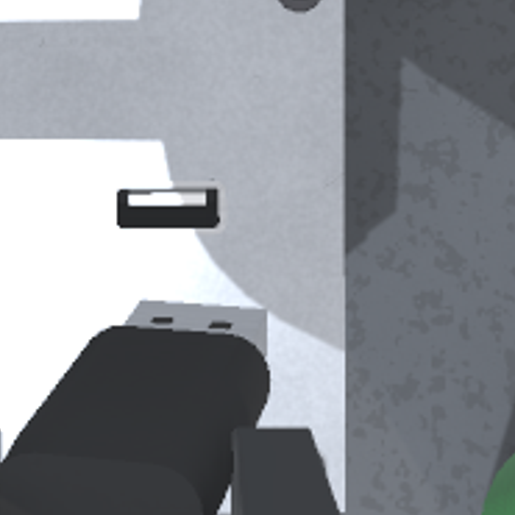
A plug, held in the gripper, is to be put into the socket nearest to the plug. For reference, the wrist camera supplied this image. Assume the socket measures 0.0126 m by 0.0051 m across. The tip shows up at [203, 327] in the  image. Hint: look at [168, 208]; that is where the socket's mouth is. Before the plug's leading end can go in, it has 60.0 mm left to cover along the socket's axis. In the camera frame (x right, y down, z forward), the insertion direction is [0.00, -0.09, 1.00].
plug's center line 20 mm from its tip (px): [156, 405]
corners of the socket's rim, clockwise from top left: [116, 188], [218, 187], [219, 227], [117, 229]
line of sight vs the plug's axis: 22°
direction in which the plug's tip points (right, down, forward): [0.23, -0.08, 0.97]
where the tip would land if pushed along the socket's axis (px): [181, 167]
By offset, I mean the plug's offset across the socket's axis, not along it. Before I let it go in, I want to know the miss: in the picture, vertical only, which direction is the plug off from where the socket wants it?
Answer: Up
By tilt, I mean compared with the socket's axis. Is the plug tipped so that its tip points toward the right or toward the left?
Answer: Its tip points toward the right.
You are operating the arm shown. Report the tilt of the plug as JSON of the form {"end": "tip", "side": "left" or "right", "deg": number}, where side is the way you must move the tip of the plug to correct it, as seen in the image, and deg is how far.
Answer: {"end": "tip", "side": "left", "deg": 14}
